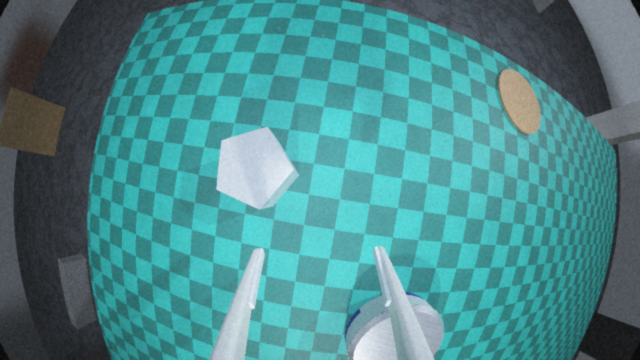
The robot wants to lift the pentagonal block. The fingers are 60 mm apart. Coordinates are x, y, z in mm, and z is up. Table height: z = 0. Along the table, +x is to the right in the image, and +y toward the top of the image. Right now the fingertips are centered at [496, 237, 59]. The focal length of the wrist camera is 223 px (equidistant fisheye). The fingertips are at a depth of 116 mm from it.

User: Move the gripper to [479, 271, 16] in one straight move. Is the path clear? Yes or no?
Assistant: No

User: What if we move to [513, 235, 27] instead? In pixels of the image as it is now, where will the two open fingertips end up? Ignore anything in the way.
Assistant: [298, 242] and [384, 239]

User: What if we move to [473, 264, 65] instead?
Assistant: [218, 200] and [331, 199]

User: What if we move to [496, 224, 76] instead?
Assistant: [257, 283] and [380, 281]

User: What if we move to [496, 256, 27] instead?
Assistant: [274, 212] and [362, 211]
